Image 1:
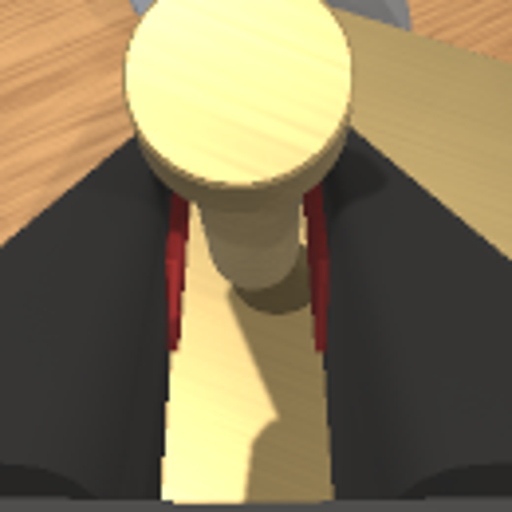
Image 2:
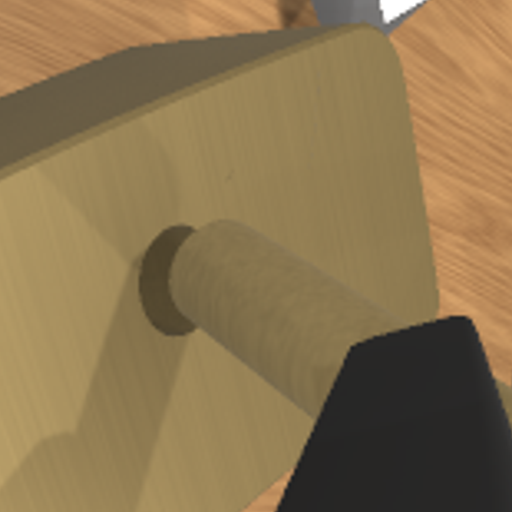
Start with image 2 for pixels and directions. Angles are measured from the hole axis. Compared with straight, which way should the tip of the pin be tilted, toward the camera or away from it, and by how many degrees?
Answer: Toward the camera, 16°
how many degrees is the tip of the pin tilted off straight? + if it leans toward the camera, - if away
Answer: -16°
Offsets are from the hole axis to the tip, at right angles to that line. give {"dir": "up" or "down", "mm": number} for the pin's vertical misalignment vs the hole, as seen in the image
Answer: {"dir": "up", "mm": 1.7}
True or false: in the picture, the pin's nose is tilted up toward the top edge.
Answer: True
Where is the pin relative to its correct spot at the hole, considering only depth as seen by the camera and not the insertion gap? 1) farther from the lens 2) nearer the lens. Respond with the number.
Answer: 2
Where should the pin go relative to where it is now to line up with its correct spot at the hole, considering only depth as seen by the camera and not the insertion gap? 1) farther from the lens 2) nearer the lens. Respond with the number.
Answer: 1
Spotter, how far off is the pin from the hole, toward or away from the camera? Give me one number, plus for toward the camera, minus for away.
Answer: +3.5 mm
